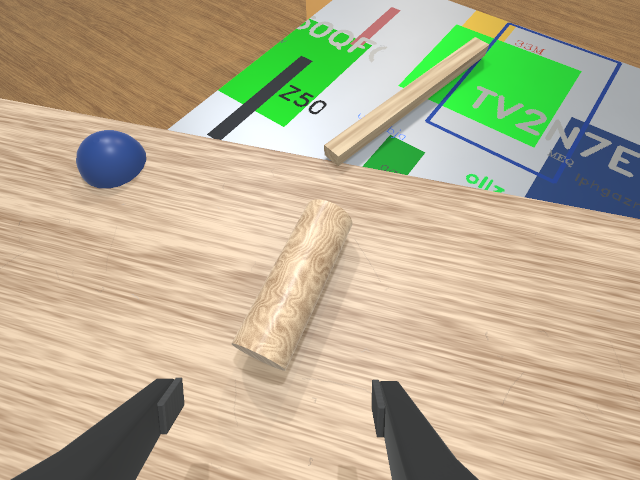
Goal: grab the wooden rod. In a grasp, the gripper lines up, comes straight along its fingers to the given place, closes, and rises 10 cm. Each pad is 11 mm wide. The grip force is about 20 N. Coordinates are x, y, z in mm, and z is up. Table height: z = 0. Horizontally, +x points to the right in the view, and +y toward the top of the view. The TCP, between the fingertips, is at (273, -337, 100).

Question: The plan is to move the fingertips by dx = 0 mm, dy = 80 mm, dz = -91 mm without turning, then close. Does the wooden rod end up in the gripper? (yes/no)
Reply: yes
